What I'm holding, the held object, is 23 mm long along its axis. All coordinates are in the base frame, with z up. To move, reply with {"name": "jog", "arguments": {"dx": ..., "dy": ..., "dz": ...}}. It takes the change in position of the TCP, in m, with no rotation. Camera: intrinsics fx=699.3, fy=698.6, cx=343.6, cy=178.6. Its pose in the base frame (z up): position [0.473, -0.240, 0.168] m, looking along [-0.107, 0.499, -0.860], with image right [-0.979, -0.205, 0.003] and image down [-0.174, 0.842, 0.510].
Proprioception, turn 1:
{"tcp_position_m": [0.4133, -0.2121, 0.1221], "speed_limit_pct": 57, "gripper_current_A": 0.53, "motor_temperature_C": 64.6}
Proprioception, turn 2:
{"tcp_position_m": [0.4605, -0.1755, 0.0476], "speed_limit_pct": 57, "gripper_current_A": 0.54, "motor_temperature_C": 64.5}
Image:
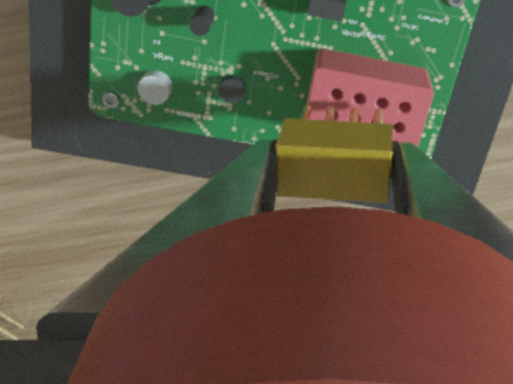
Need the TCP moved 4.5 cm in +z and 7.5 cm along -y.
{"name": "jog", "arguments": {"dx": 0.0000, "dy": -0.0750, "dz": 0.0450}}
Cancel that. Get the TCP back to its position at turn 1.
{"name": "jog", "arguments": {"dx": -0.0472, "dy": -0.0366, "dz": 0.0745}}
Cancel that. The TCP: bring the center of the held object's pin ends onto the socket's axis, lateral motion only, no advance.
{"name": "jog", "arguments": {"dx": -0.0054, "dy": -0.0016, "dz": 0.0000}}
